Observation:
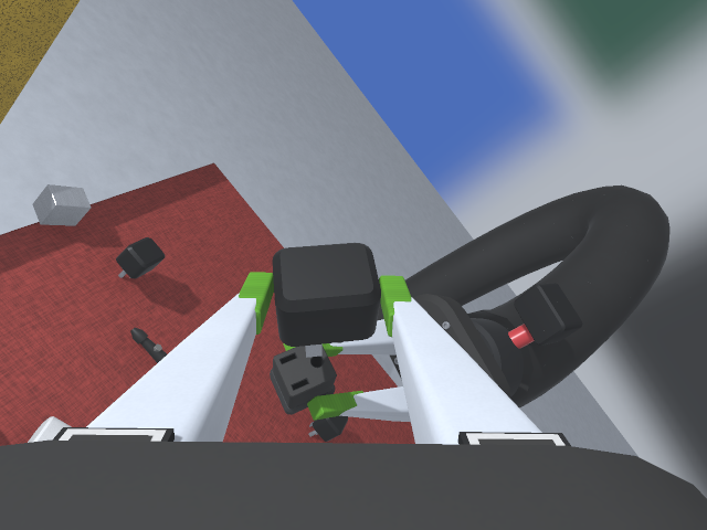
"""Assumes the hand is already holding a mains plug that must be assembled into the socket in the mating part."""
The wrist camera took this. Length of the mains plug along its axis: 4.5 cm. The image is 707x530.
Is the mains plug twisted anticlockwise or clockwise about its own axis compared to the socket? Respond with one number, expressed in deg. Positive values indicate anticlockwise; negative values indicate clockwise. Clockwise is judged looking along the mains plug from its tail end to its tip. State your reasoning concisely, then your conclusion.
Across its tip, its midline runs from (304, 342) to (344, 338)
Matched to the socket, that would run from (306, 348) to (342, 332)
So it's rolled about 20° clockwise
=> -20

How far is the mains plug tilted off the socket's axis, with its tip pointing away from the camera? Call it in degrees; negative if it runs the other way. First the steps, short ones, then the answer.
If it were straight, the mains plug would be seen about 22° from end-on
It's seen about 31° from end-on
Its tail end leans 31 - 22 = 9° further from the camera, so its tip points nearer to the camera
=> -9

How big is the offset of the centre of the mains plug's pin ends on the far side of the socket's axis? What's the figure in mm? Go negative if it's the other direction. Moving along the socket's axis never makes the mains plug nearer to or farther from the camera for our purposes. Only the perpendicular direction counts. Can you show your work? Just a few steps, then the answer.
Tip at (324, 340), socket at (305, 366)
Gap along the axis ≈ 21.0 mm
Pushed straight in, it lands at (320, 358)
Its miss has a component of 11.4 px further from the camera
Scale that way ≈ 2.18 px/mm
Offset = 11.4 / 2.18 = 5.2 mm
=> 5.2

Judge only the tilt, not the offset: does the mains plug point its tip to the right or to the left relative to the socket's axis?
Right
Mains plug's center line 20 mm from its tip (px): (325, 312)
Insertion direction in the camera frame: [-0.14, 0.50, 0.86]
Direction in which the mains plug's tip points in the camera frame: [-0.05, 0.63, 0.77]
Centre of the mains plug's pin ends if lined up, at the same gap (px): (308, 349)
